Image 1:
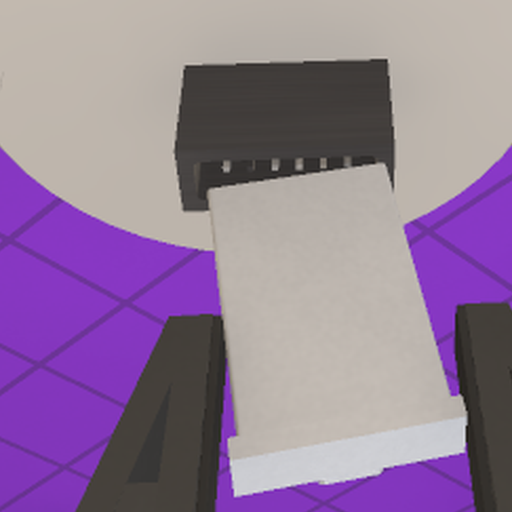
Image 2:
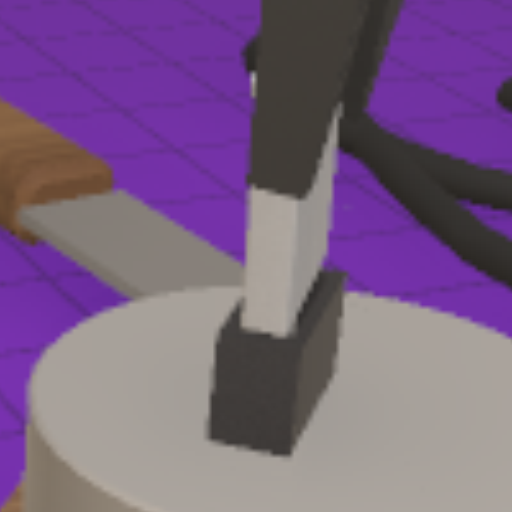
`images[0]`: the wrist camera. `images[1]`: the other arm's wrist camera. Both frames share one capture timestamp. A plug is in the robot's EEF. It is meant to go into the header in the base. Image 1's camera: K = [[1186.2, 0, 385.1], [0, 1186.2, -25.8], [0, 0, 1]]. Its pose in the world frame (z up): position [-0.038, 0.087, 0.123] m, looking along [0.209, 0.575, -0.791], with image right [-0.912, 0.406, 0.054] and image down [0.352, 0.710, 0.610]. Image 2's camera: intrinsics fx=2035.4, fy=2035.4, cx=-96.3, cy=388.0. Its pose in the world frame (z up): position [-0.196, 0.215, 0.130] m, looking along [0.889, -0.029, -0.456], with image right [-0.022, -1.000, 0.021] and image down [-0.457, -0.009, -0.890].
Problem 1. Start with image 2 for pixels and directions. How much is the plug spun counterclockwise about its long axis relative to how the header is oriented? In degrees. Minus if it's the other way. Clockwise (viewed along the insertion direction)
0
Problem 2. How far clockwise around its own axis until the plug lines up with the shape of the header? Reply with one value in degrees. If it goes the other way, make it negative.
0
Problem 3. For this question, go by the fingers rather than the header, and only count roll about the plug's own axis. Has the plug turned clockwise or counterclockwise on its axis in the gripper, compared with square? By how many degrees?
0 degrees
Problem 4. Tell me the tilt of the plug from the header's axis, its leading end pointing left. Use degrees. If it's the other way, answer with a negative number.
-2
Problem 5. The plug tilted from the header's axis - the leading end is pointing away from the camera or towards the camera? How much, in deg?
away, 9 degrees
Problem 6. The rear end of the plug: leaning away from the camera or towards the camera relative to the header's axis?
towards
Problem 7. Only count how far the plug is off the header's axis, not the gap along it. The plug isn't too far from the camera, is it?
No, it isn't.
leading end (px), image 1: (298, 190)
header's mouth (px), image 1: (286, 178)
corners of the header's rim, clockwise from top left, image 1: (192, 162), (378, 155), (378, 193), (197, 200)
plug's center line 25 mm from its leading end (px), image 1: (341, 409)
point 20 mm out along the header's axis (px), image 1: (284, 345)
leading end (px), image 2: (284, 290)
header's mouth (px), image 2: (284, 301)
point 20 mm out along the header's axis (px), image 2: (305, 126)
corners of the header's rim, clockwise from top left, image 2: (279, 265), (329, 274), (290, 340), (236, 330)
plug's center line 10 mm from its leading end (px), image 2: (291, 209)
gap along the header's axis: 1.8 mm
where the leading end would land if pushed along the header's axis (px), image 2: (283, 305)
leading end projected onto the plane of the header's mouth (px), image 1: (298, 177)
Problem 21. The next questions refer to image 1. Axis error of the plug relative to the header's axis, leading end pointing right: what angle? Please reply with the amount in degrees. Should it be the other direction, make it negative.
-9
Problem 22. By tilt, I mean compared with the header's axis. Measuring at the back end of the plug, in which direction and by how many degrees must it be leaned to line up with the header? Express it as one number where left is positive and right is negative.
+9°
